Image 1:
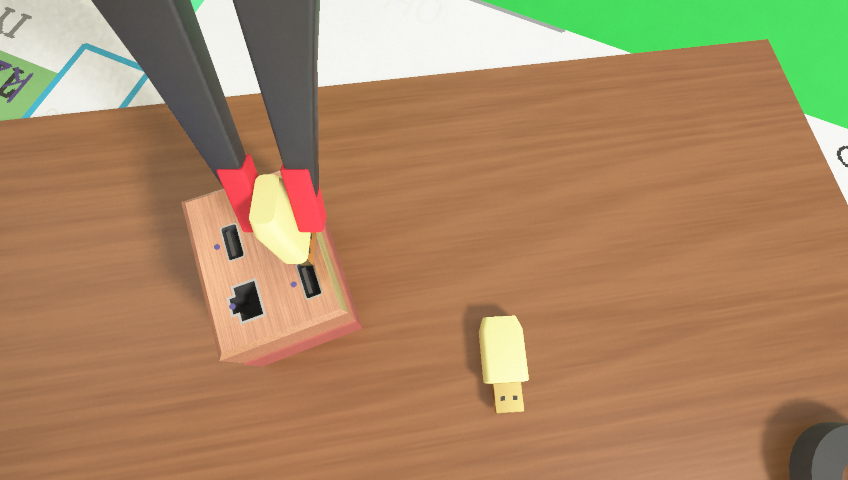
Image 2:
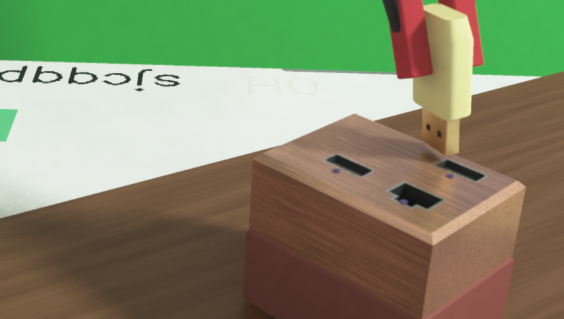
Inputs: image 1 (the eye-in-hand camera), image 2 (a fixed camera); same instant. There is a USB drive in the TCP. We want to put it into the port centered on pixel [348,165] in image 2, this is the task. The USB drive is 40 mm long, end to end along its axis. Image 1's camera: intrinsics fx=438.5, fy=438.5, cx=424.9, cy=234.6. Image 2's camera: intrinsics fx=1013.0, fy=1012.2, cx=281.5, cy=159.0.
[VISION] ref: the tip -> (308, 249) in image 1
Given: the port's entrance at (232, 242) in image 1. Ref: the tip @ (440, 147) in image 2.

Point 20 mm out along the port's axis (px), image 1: (208, 223)
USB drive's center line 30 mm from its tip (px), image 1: (277, 213)
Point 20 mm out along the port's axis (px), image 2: (355, 98)
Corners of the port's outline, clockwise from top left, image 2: (324, 160), (336, 154), (372, 170), (361, 176)
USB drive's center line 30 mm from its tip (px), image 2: (442, 46)
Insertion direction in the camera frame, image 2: [-0.06, 0.89, 0.46]
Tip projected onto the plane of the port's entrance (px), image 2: (439, 154)
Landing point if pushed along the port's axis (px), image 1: (310, 251)

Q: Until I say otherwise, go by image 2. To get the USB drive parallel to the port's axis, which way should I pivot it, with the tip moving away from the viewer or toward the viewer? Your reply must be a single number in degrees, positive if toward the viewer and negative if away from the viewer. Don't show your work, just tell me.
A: -0.1

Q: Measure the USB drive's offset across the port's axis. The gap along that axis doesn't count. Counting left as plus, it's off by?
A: -24.3 mm

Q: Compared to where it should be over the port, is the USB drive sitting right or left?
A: right

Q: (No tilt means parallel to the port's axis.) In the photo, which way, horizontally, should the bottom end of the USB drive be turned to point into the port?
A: Left

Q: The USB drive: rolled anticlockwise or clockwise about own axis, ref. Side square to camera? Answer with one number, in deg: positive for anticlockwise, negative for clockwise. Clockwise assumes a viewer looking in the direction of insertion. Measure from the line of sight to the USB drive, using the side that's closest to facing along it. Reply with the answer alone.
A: 34.9

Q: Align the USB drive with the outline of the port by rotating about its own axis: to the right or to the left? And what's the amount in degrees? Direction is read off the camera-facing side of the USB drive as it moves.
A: Right, 21.3°

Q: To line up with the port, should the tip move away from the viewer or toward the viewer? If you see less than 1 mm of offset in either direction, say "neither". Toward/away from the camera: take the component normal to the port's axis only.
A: Toward

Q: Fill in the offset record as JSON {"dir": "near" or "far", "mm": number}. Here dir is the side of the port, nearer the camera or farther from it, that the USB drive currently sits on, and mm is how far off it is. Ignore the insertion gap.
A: {"dir": "far", "mm": 13.5}

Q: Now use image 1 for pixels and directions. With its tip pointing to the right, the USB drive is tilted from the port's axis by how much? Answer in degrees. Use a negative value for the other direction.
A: 5.2

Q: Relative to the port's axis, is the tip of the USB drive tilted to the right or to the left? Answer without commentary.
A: Right

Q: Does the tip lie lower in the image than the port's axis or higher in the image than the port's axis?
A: Lower
